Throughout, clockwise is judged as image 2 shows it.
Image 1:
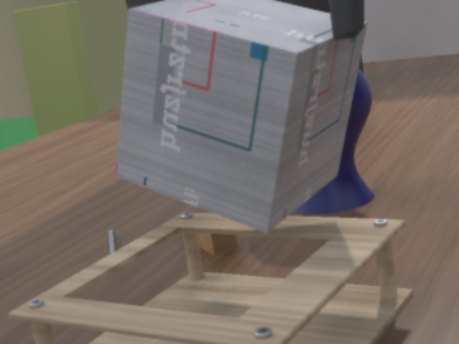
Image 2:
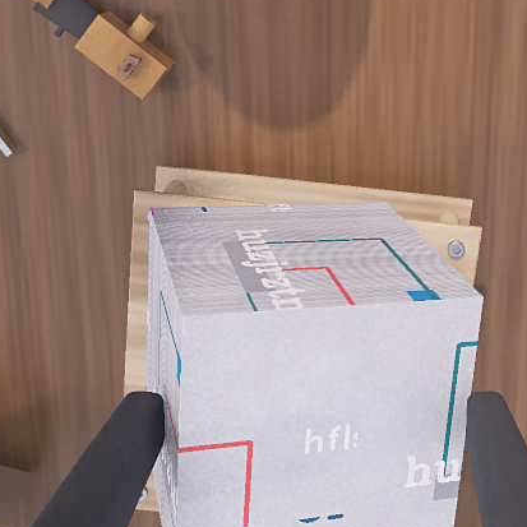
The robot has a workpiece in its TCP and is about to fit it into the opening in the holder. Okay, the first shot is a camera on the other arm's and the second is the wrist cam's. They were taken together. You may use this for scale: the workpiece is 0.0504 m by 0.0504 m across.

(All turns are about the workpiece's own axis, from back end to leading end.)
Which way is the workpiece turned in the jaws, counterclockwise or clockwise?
clockwise
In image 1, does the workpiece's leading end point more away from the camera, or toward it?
away
